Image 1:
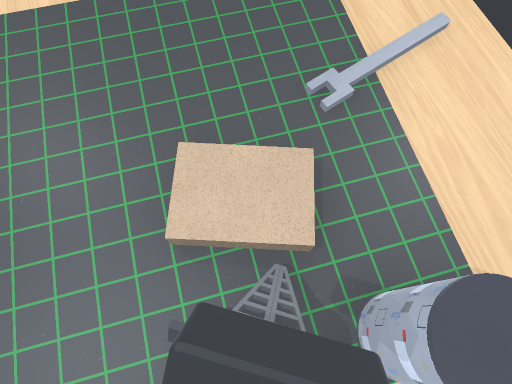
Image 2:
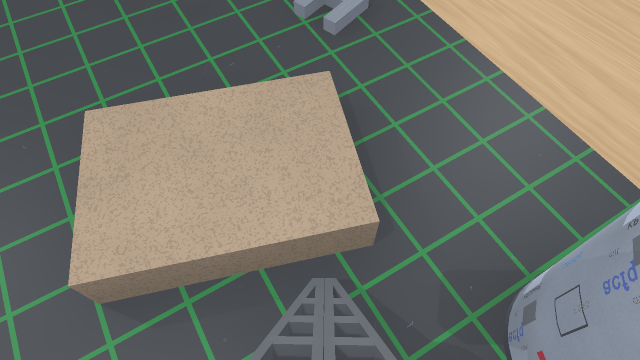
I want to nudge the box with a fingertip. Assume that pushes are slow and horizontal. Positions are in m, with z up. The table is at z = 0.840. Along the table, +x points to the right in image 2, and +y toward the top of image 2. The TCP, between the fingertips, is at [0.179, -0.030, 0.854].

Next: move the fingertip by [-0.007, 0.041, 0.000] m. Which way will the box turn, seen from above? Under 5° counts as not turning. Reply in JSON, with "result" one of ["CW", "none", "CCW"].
{"result": "CCW"}

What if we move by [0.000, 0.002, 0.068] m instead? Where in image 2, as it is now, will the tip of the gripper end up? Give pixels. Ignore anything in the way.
[324, 199]

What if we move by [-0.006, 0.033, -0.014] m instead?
[310, 226]
